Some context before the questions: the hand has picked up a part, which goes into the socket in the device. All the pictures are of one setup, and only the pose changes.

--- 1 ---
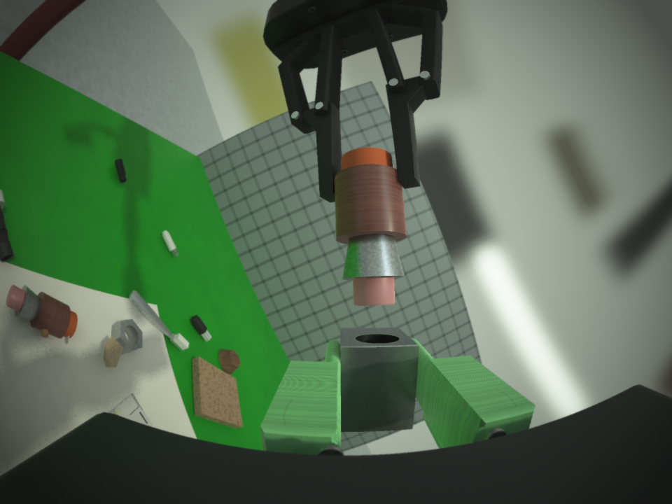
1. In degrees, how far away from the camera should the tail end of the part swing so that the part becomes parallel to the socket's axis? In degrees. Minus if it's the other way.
-3

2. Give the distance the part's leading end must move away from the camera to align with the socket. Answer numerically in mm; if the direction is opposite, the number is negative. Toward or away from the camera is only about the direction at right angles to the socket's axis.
+2.2
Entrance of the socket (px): (377, 338)
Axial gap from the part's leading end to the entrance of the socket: 14.7 mm

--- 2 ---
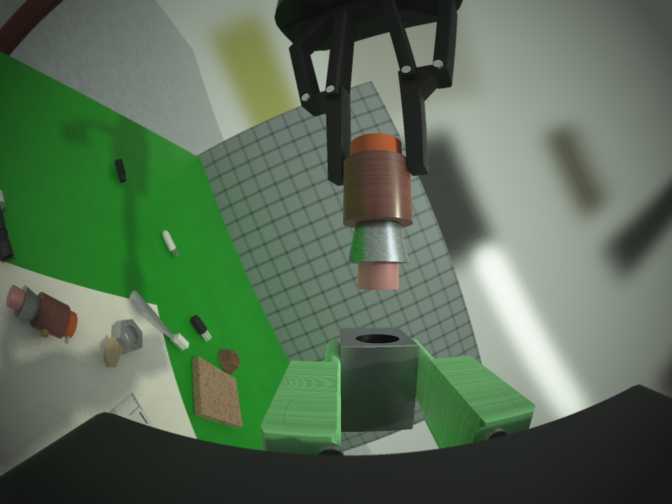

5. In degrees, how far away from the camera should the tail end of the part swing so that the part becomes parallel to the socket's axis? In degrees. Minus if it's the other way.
0

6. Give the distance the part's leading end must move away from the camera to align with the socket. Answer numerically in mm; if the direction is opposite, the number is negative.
0.0
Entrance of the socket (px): (377, 338)
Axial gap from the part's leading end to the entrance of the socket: 21.0 mm

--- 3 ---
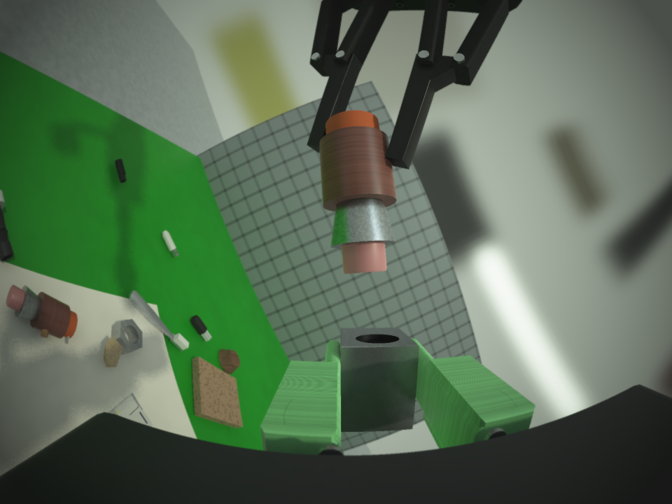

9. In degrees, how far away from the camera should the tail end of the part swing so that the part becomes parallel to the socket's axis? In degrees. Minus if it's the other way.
+1

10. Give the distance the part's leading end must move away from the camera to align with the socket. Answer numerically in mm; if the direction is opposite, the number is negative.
+7.4
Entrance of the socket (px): (377, 338)
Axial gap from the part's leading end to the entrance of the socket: 27.8 mm

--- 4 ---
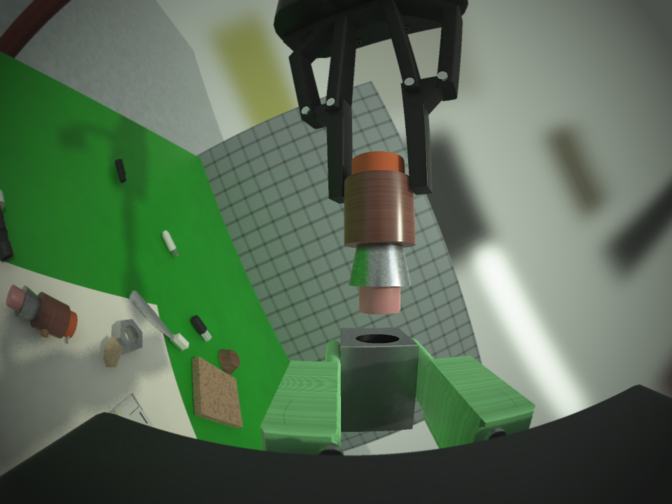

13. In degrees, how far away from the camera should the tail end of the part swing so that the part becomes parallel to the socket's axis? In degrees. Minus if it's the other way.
0

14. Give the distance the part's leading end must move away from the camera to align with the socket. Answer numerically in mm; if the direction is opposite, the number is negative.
+1.7
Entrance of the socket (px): (377, 338)
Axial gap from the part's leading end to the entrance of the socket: 11.7 mm

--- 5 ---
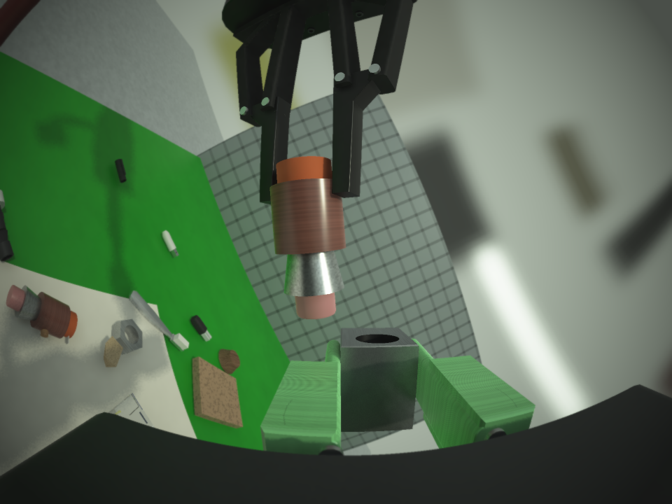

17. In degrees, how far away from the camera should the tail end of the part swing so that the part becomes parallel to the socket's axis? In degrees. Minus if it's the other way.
+10

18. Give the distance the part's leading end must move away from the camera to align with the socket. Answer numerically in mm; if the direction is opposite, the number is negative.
-3.8
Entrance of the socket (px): (377, 338)
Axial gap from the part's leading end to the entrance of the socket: 10.1 mm

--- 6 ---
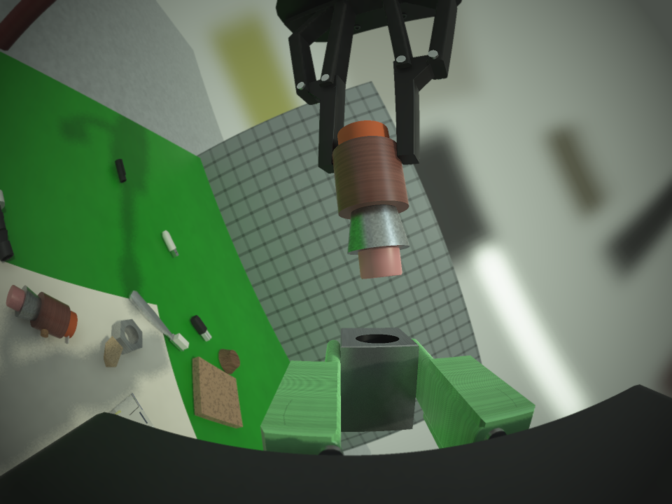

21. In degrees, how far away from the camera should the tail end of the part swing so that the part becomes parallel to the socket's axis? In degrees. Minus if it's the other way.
-1

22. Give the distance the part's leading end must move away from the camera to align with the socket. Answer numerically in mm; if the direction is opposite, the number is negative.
+3.6
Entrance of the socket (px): (377, 338)
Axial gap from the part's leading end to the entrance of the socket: 26.0 mm
